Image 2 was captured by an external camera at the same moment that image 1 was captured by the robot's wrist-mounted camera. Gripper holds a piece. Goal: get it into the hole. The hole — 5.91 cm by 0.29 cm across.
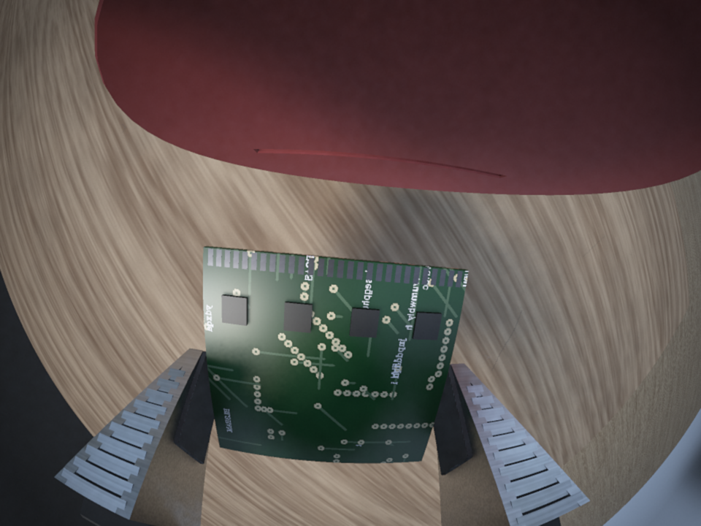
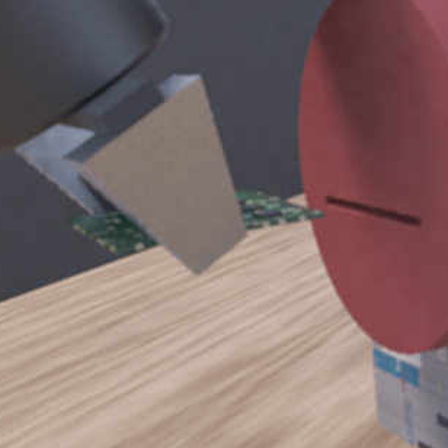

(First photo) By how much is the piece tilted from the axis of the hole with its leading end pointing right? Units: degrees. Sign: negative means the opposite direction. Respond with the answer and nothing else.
+2
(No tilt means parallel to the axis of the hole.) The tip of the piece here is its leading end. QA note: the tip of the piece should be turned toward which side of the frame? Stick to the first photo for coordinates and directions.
Left
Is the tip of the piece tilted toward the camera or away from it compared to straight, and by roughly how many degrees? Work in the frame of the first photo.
Toward the camera, 2°
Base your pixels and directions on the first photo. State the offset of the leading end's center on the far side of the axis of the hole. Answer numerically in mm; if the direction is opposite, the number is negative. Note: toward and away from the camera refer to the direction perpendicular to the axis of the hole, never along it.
-5.1
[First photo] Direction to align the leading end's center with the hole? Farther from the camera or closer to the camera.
Farther
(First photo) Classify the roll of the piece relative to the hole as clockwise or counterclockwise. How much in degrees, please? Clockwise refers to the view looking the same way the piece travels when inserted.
0°
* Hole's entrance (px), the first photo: [388, 158]
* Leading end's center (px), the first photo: [337, 257]
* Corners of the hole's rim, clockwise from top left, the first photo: [255, 149], [505, 176], [499, 177], [258, 152]
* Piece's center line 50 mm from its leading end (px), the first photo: [321, 444]
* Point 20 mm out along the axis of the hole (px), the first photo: [382, 247]
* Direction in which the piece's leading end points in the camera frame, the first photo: [0.10, -0.98, -0.14]
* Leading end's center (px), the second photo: [284, 202]
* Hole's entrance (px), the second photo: [369, 210]
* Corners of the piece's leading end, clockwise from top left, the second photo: [250, 190], [323, 211], [323, 217], [250, 195]
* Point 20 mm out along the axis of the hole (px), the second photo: [307, 220]
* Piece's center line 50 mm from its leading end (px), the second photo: [114, 230]
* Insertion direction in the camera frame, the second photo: [0.88, -0.17, 0.43]
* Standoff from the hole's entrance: 22.5 mm
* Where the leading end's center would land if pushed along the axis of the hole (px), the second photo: [353, 193]
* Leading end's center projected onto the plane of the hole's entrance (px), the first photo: [344, 149]
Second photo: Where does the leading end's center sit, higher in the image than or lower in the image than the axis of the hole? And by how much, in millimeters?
Higher, 5.8 mm
